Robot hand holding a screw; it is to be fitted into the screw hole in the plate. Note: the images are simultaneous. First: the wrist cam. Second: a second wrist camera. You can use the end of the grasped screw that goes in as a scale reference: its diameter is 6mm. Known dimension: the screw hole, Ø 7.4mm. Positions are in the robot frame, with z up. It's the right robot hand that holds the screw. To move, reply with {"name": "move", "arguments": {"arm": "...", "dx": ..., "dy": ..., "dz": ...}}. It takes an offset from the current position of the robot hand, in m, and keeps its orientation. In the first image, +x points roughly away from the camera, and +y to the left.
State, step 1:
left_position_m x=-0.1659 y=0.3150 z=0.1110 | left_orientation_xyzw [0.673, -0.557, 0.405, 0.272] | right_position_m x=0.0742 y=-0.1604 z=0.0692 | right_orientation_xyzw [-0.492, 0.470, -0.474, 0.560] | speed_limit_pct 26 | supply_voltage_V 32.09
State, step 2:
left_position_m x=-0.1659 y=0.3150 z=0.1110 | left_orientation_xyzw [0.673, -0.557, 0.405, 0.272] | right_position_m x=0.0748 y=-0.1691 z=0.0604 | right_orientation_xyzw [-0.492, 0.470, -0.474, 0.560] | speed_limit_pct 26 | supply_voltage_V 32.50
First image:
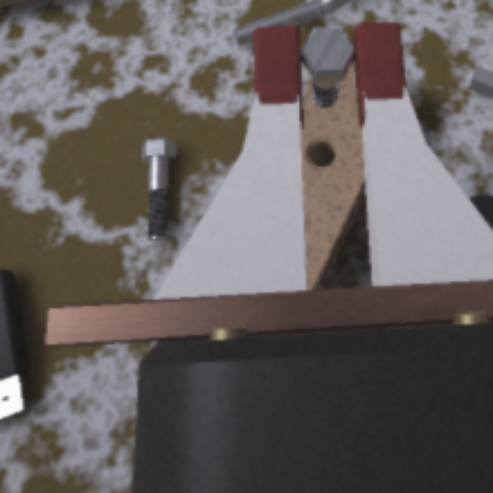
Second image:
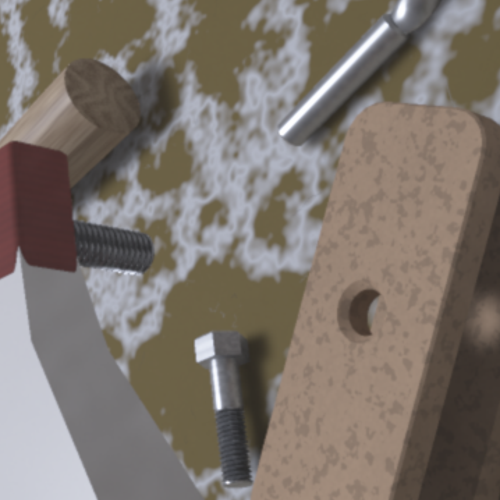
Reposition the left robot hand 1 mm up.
{"name": "move", "arguments": {"arm": "left", "dx": 0.0000, "dy": 0.0000, "dz": 0.0010}}
